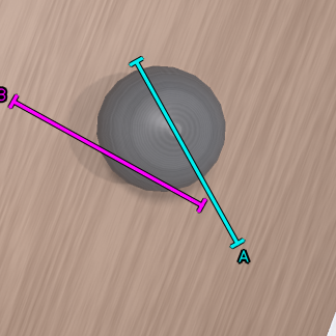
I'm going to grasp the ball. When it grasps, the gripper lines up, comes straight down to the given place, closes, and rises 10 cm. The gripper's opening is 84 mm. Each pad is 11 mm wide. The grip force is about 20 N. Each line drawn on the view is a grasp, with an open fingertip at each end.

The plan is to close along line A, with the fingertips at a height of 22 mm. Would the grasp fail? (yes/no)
no
